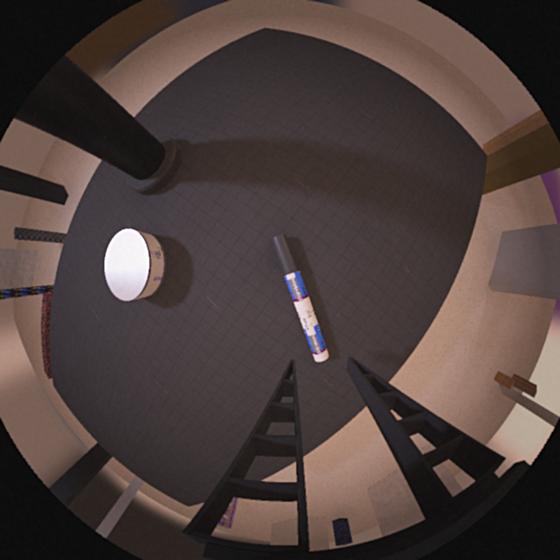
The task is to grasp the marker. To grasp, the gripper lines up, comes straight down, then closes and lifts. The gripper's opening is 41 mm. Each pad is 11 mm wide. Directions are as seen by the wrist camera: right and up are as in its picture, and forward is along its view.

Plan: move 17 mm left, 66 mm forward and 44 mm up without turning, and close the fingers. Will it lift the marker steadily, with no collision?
Yes.

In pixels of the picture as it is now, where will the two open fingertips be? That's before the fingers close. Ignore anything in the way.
[274, 299] and [313, 299]
